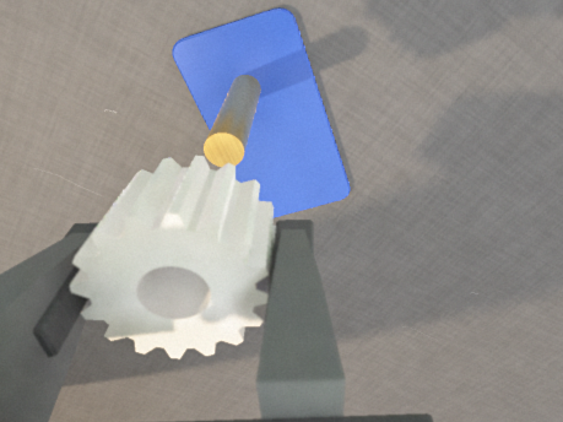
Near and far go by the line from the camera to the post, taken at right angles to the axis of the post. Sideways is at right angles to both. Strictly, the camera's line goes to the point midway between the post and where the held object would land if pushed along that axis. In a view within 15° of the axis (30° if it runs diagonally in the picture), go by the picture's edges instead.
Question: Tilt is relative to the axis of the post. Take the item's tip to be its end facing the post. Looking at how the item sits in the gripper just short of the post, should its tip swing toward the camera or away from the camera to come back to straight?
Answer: Its tip should swing 4° toward the camera.
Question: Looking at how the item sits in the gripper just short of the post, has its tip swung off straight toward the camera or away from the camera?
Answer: Its tip has swung 4° away from the camera.
